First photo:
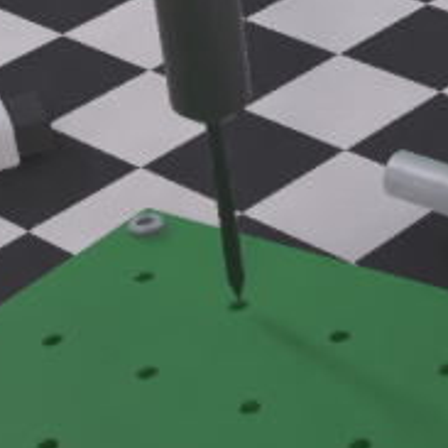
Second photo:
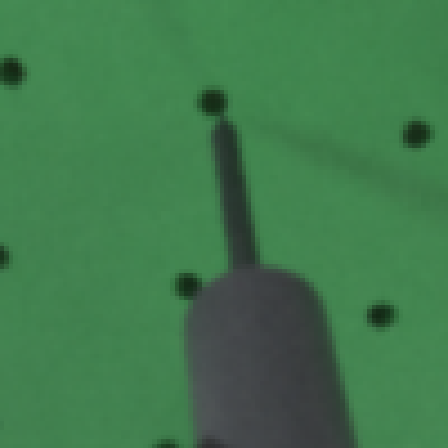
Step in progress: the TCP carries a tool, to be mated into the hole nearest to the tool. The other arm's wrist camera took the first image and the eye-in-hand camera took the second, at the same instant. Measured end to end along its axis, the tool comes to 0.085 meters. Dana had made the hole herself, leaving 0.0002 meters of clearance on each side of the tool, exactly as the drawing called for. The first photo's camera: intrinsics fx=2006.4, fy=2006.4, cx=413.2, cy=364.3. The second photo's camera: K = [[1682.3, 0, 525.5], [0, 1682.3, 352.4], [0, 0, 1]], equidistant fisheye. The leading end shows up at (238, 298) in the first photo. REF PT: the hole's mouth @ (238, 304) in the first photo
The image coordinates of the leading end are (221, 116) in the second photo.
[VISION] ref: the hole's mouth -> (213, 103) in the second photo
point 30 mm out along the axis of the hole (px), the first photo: (192, 99)
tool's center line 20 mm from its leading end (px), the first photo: (221, 177)
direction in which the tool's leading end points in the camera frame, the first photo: [0.05, 0.73, 0.68]
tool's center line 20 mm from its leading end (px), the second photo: (240, 237)
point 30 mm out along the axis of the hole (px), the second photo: (170, 256)
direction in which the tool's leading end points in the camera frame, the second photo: [-0.22, -0.56, 0.80]
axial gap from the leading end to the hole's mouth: 0.15 cm
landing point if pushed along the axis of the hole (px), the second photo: (223, 110)
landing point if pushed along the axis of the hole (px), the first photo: (241, 308)

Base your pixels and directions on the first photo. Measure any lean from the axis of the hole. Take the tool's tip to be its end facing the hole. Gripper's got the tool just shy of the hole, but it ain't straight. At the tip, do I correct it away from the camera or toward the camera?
Toward

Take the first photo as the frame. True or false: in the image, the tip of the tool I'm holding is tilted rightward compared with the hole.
False

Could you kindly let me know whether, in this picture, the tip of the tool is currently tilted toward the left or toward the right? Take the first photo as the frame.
The tip is tilted toward the left.

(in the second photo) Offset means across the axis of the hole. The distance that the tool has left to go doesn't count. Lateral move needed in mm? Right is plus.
-1.0 mm

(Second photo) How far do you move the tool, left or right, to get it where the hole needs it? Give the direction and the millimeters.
1.0 mm left
